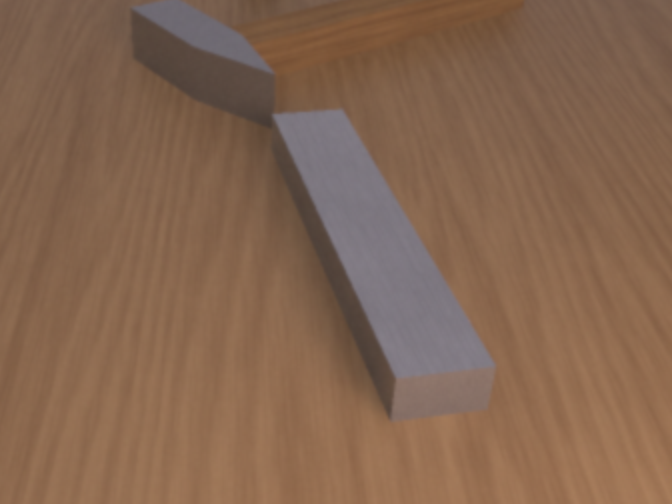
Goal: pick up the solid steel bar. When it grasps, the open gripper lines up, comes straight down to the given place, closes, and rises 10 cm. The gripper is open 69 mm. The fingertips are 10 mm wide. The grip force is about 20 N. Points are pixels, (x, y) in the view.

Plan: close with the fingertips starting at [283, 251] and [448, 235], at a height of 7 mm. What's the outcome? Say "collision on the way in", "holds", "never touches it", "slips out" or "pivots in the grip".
holds
